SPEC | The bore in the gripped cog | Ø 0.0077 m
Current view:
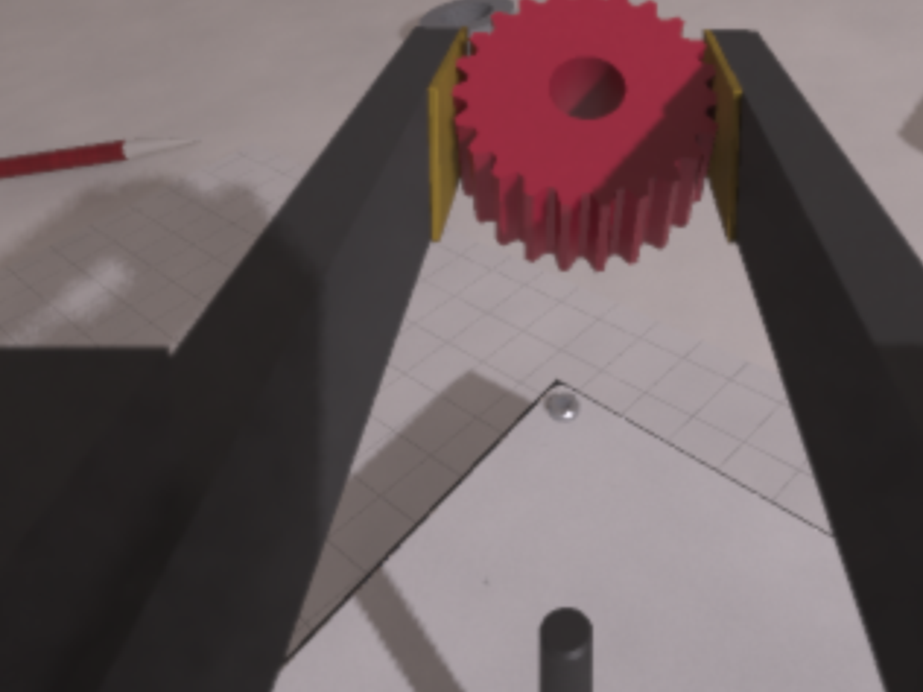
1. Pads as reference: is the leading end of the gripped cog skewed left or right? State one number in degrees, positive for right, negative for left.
-2
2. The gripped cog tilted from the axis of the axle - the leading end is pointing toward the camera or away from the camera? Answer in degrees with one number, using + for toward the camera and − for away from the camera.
-22
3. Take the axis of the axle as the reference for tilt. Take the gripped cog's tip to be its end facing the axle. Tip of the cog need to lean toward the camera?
Yes
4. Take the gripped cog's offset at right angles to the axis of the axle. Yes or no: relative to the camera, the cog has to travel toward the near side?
Yes
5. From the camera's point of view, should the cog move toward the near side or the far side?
Toward the near side.
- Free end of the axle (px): (566, 630)
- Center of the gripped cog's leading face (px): (582, 159)
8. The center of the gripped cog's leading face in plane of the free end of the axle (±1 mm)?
No
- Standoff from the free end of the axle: 4.07 cm
